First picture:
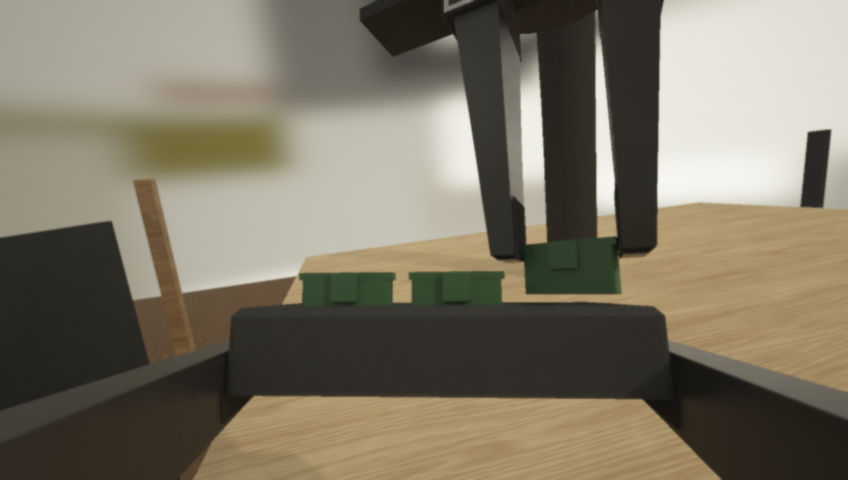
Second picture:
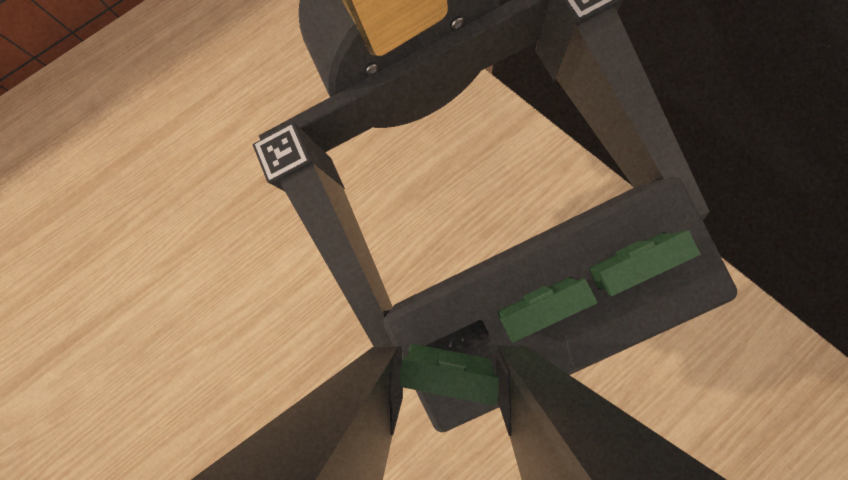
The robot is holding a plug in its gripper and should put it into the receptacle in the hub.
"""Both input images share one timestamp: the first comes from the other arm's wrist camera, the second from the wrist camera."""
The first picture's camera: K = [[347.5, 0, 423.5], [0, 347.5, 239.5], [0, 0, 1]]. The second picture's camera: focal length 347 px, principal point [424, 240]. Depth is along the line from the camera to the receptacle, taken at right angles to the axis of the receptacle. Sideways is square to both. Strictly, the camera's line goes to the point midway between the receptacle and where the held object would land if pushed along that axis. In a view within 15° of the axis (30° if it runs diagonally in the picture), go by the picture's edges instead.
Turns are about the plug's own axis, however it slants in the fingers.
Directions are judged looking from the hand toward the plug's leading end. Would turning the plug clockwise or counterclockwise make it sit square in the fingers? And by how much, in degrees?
counterclockwise, 11.5 degrees
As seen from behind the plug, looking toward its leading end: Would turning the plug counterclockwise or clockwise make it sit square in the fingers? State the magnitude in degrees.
counterclockwise, 11.5 degrees
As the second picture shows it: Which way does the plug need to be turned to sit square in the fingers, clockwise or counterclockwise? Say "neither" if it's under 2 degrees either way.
counterclockwise
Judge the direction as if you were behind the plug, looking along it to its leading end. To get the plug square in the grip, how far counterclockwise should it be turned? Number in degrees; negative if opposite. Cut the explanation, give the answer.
11.5
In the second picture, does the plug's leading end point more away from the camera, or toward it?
away
